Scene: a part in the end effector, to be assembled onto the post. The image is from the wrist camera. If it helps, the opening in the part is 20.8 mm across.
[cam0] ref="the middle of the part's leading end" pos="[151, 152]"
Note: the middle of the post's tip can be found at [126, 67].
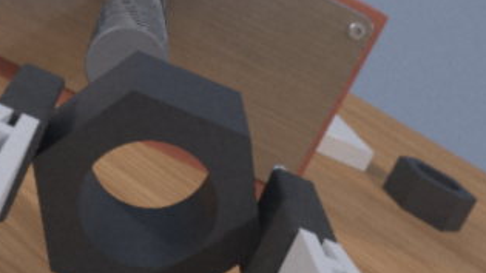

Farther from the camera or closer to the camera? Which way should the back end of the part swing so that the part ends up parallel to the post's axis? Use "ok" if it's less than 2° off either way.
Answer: closer

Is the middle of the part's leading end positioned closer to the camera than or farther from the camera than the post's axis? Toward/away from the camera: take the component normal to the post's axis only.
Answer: farther

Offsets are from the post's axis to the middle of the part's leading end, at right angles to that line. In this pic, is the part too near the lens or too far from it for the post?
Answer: Too far
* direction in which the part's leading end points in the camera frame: [0.00, -0.23, 0.97]
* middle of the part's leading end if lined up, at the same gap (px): [115, 140]
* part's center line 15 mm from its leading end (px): [148, 198]
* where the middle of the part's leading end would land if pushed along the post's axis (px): [152, 76]
